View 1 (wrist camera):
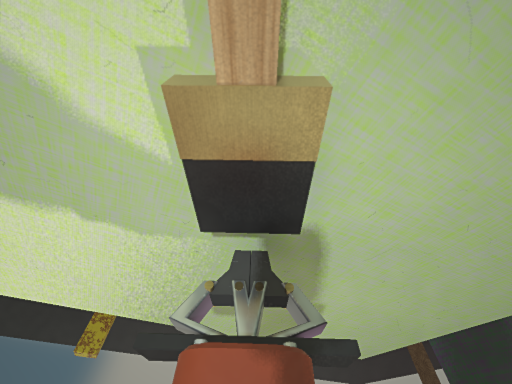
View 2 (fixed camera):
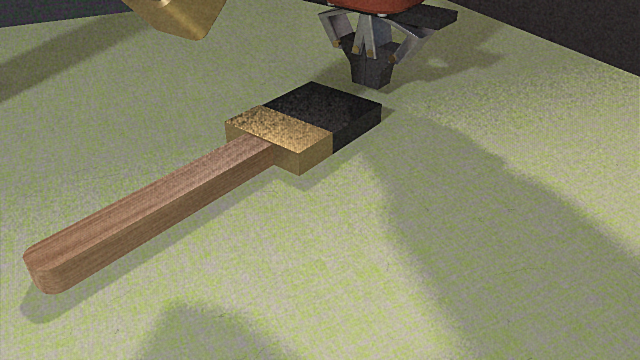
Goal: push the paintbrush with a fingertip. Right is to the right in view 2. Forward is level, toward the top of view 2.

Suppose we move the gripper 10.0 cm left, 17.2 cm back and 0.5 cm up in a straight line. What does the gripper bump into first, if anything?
The paintbrush
